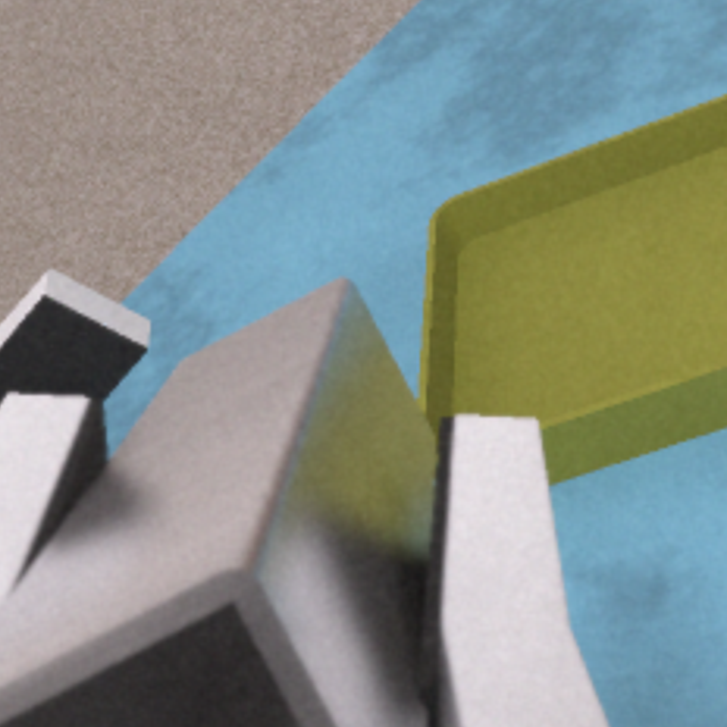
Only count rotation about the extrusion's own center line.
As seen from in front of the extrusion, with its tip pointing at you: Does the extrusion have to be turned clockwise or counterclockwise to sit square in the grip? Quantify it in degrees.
Counterclockwise, 30.2 degrees
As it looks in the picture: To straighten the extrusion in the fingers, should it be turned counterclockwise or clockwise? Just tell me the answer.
Clockwise
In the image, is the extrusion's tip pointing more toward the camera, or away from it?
Away
